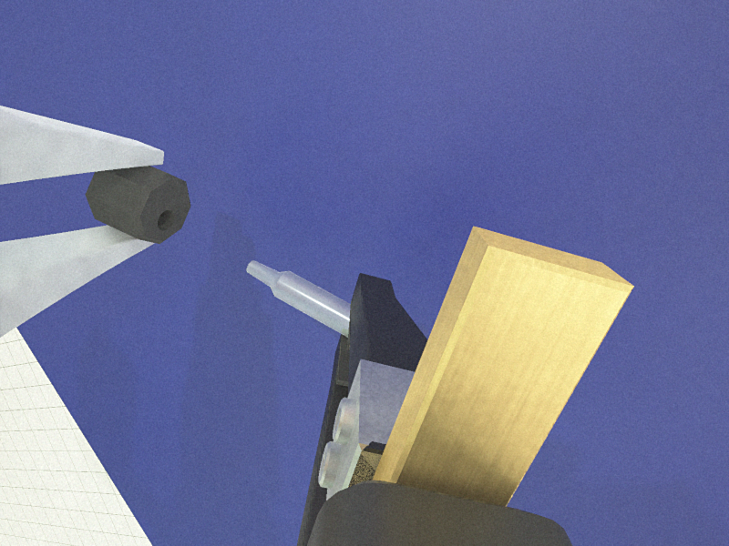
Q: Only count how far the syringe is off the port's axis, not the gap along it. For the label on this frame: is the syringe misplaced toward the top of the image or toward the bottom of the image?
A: Bottom
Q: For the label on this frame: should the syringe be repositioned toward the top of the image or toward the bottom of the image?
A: Top
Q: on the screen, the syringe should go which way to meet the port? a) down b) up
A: b
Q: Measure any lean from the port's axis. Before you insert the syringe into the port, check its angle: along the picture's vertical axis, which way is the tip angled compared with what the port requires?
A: Up
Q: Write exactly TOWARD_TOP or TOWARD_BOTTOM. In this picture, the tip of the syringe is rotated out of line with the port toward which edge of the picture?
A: TOWARD_TOP
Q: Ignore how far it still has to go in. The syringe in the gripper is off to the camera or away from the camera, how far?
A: Away from the camera, 3 mm.
